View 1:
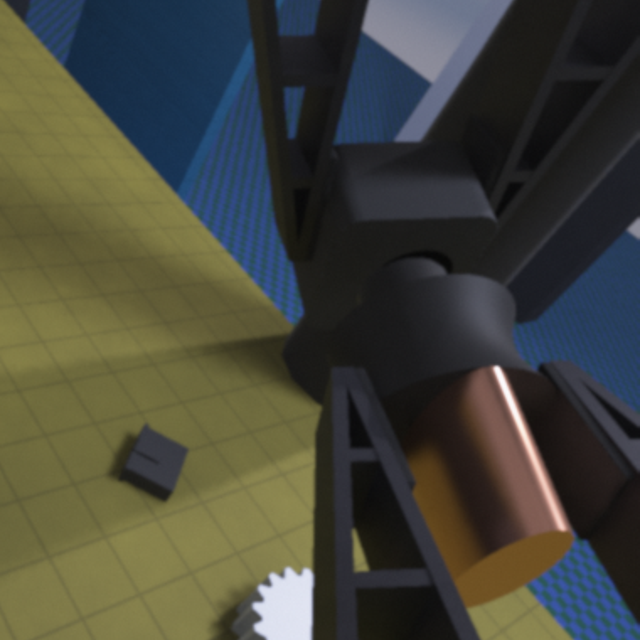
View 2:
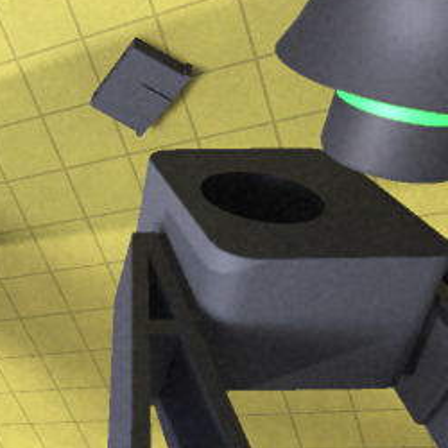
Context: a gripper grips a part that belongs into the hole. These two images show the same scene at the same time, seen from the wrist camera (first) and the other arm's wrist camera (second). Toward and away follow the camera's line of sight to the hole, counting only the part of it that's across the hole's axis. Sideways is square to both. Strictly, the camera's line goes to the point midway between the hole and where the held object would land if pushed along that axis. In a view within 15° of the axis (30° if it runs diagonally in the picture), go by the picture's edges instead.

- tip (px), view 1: (400, 286)
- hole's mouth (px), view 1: (410, 277)
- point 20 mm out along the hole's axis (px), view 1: (439, 361)
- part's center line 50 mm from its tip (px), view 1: (494, 554)
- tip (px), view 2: (388, 155)
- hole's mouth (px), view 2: (261, 196)
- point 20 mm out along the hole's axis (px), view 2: (297, 54)
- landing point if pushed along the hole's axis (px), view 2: (362, 232)
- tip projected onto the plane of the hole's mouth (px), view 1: (385, 242)

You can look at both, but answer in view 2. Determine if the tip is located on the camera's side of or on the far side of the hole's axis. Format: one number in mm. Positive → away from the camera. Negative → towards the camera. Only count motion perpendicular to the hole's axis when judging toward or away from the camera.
-4.3
